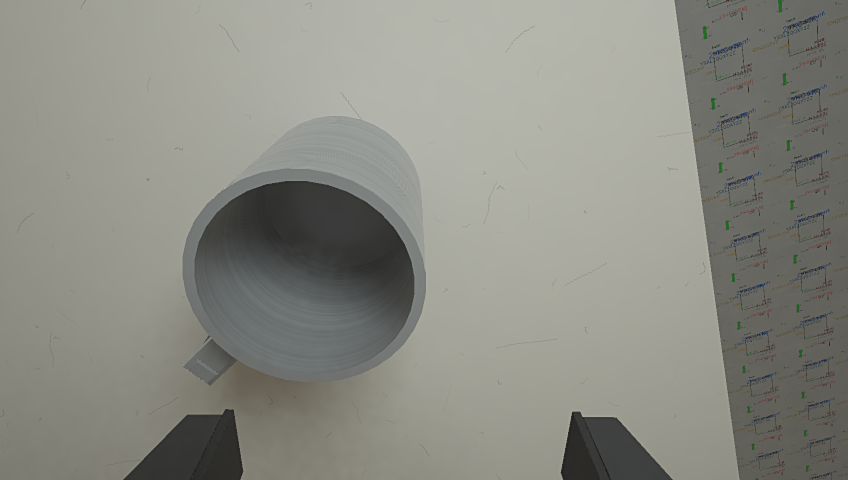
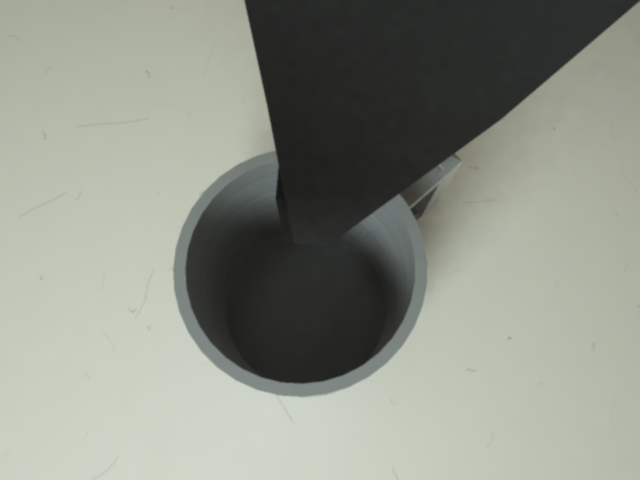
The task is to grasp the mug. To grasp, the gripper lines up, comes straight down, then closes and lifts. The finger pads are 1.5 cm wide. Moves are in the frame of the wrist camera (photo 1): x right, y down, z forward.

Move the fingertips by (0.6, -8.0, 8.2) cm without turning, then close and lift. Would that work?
No

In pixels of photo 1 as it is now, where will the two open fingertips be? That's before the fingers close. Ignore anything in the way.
(342, 116) and (516, 120)

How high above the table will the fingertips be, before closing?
4.0 cm

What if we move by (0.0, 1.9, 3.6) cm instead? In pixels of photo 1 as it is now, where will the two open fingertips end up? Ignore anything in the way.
(291, 458) and (526, 459)

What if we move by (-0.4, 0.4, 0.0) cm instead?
(215, 460) and (541, 461)
